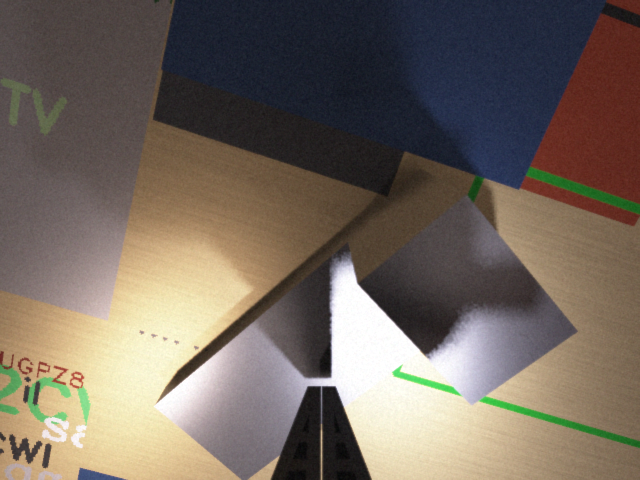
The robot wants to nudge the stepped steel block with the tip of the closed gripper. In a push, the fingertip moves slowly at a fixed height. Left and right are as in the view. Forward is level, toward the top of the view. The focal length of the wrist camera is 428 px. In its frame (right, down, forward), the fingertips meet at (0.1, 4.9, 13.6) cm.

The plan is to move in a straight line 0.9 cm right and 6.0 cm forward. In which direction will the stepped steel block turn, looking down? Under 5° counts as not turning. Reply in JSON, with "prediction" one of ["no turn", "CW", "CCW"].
{"prediction": "CW"}
